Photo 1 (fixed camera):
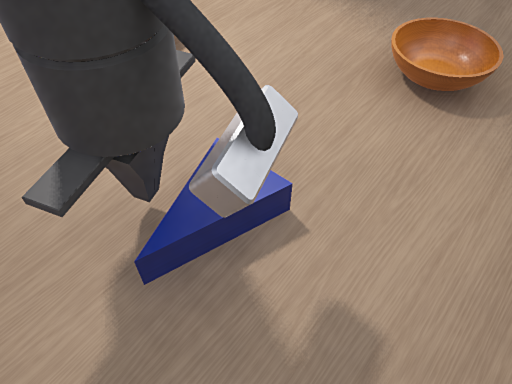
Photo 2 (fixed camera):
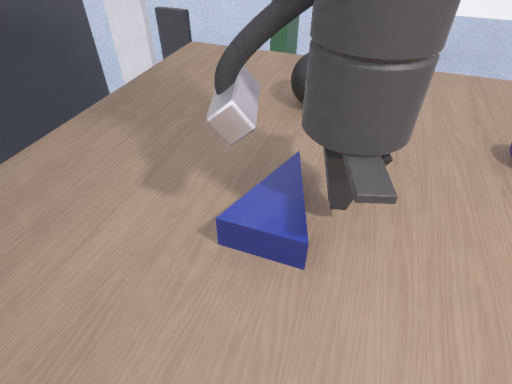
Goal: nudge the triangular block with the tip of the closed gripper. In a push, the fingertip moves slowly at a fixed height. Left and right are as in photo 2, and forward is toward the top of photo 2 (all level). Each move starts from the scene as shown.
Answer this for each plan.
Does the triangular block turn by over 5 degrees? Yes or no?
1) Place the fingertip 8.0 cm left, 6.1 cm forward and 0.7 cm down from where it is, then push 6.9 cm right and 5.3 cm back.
Yes
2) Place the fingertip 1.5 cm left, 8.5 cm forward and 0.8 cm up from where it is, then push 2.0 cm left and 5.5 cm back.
No
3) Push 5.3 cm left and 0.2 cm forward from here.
Yes
